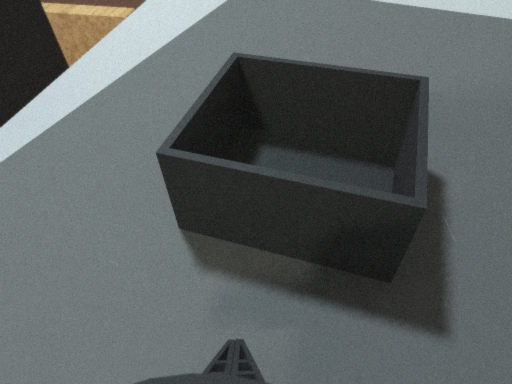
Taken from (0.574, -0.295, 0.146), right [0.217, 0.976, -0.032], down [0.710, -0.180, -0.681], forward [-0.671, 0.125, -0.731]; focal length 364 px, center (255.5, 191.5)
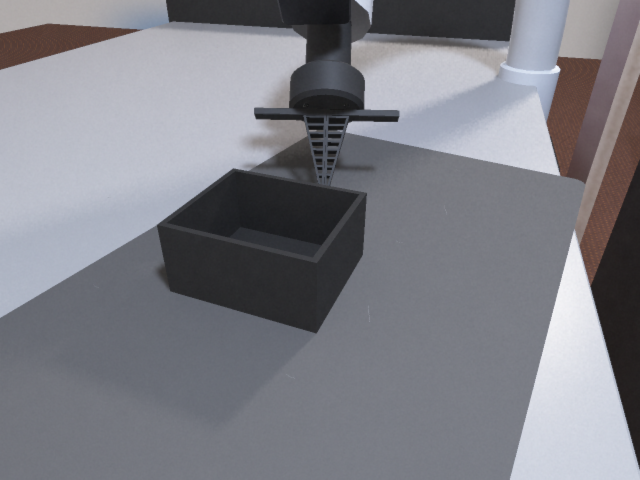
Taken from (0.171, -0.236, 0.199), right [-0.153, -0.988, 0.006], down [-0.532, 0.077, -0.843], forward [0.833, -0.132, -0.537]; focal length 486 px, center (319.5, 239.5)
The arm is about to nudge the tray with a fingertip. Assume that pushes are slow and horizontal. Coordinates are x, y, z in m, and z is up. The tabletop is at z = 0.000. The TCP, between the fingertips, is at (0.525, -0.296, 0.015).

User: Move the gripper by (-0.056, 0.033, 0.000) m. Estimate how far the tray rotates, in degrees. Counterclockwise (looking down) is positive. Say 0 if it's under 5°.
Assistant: 0

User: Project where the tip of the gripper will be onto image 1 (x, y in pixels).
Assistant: (284, 211)

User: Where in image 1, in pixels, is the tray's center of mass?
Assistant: (301, 162)
